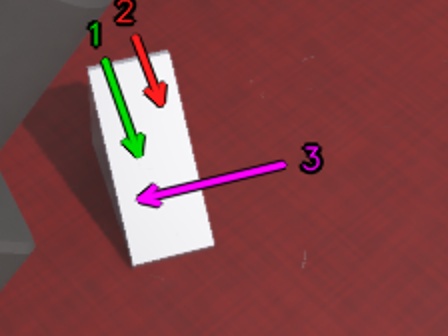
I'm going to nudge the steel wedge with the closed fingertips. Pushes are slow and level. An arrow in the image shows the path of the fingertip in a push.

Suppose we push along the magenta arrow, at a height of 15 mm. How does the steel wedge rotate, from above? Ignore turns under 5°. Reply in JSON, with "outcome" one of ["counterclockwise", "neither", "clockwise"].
{"outcome": "clockwise"}
